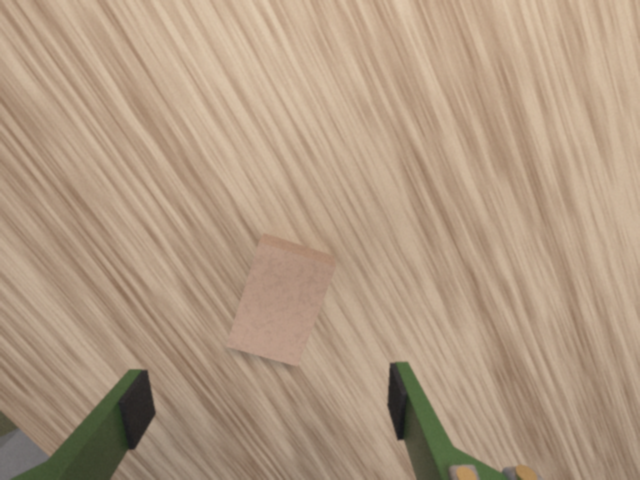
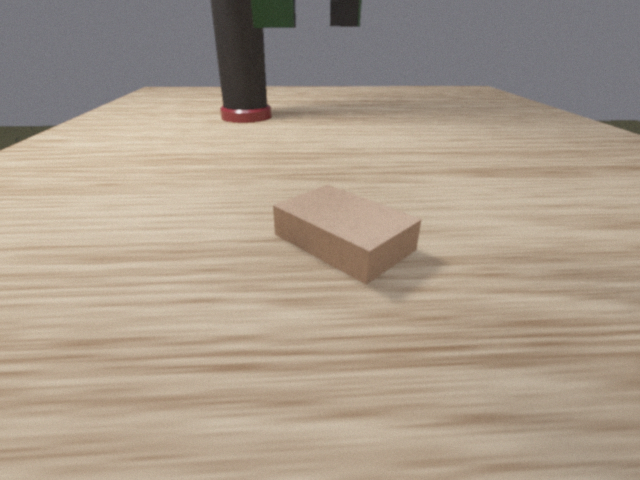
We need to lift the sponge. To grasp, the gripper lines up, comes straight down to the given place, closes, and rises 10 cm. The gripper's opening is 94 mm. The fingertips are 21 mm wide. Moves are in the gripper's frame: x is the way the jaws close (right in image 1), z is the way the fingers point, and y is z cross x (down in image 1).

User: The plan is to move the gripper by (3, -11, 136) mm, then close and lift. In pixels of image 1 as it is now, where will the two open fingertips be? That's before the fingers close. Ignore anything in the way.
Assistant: (235, 254) and (352, 251)

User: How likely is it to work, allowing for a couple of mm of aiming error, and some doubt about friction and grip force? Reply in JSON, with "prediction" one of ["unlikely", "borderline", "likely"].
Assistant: {"prediction": "likely"}

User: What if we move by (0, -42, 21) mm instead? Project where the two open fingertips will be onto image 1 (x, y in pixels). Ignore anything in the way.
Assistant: (160, 272) and (382, 267)

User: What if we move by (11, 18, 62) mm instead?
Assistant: (224, 339) and (380, 335)

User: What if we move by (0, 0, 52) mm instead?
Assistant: (197, 322) and (366, 318)

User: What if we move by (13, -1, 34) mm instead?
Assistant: (211, 339) and (398, 334)
